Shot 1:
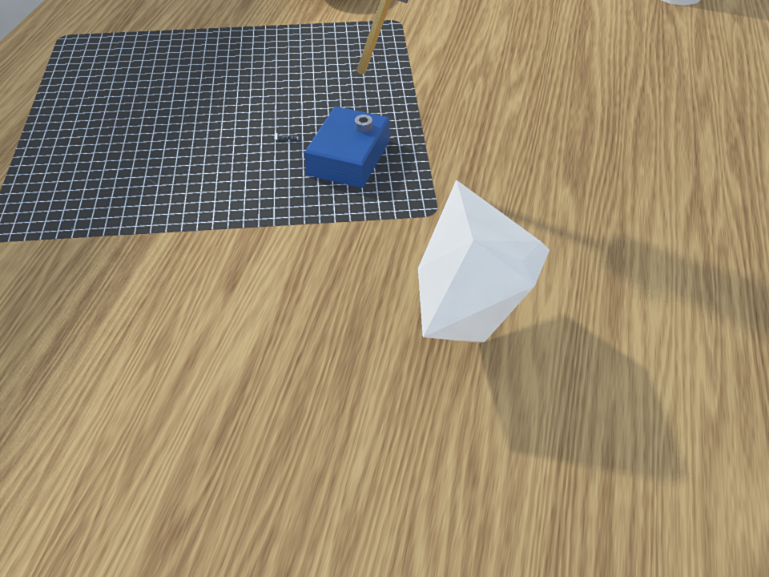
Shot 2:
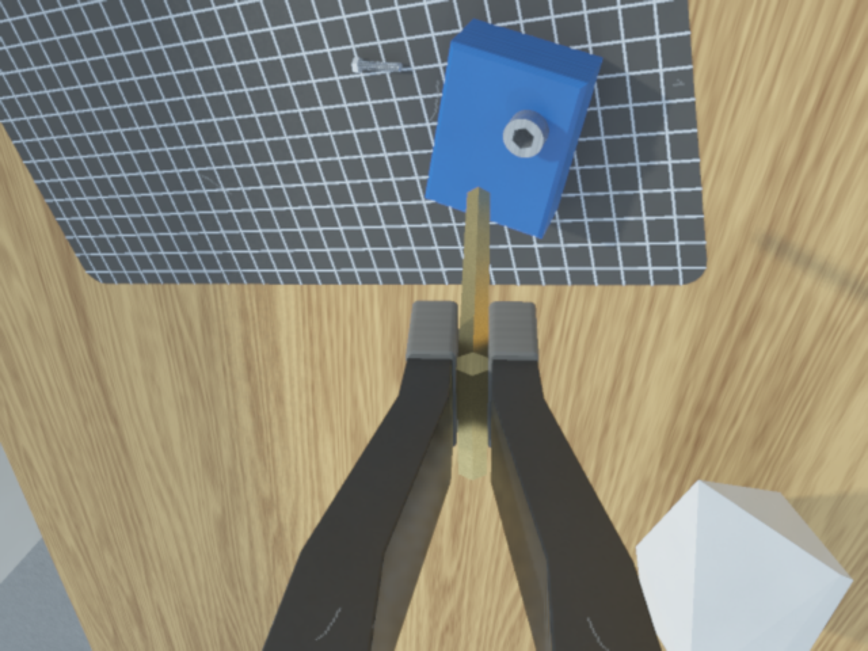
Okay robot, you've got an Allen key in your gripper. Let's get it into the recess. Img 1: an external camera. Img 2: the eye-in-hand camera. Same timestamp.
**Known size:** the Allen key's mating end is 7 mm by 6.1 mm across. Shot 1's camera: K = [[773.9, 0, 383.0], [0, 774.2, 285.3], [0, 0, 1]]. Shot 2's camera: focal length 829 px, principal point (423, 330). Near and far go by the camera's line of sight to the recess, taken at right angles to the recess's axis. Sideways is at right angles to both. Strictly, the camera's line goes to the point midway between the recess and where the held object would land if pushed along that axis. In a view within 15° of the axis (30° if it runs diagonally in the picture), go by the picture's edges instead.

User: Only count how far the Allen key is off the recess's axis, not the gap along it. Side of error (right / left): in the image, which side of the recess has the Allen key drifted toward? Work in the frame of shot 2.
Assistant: Left
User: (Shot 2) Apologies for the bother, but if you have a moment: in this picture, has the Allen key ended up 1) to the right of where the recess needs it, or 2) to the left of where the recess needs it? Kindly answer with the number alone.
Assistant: 2
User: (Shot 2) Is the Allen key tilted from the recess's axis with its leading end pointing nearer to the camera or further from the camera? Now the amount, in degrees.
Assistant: 11° further
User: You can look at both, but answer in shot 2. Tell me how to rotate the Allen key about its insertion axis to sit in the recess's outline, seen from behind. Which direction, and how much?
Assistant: Clockwise, 11 degrees
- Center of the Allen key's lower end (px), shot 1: (360, 71)
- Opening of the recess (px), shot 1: (363, 119)
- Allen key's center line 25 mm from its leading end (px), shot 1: (372, 39)
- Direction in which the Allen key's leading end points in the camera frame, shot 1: [-0.31, 0.63, 0.71]
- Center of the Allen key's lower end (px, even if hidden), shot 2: (478, 197)
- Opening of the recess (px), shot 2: (523, 138)
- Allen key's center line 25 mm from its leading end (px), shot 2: (477, 247)
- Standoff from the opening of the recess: 37.9 mm
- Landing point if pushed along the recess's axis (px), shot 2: (519, 135)
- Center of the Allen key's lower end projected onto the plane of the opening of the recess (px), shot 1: (362, 119)
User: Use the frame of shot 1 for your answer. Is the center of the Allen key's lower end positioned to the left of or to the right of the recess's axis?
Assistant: Left
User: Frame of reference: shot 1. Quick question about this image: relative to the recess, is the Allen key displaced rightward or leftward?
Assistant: It's displaced leftward.
